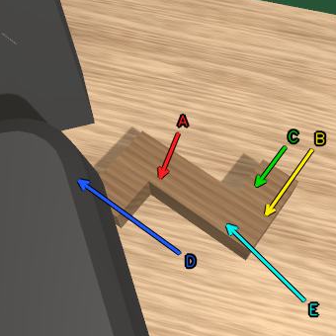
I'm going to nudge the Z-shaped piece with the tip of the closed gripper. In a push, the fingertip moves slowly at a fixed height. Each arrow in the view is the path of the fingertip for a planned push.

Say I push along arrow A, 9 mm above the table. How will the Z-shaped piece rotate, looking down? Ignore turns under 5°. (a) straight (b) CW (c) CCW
c
